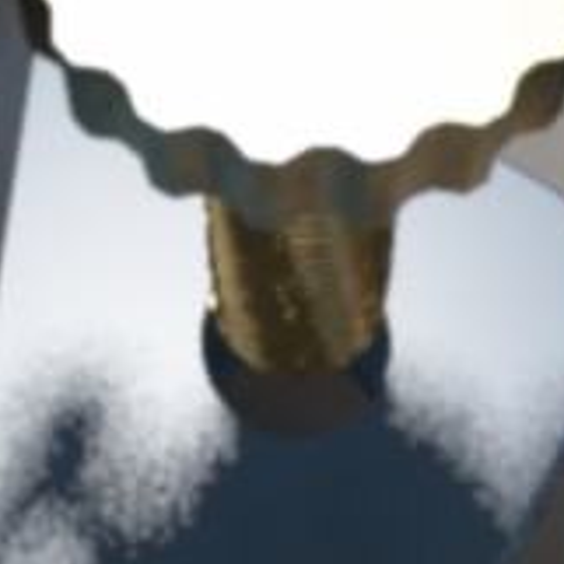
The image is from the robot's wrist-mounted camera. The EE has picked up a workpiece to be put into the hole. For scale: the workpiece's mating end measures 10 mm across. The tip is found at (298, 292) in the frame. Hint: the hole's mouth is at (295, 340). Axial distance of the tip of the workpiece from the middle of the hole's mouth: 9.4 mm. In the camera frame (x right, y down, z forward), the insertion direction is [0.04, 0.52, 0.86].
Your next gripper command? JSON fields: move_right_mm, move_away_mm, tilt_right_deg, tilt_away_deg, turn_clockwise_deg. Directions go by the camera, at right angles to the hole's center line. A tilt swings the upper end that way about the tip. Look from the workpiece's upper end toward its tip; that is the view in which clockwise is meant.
{"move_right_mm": -0.1, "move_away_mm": -0.1, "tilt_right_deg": 0, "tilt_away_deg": 0, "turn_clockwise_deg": 0}
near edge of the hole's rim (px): (292, 438)
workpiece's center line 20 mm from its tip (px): (301, 175)
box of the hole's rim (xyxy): [199, 245, 391, 438]
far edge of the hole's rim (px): (298, 245)
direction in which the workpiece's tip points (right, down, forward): [0.04, 0.51, 0.86]
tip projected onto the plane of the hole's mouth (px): (296, 338)
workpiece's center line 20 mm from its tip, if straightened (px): (302, 174)
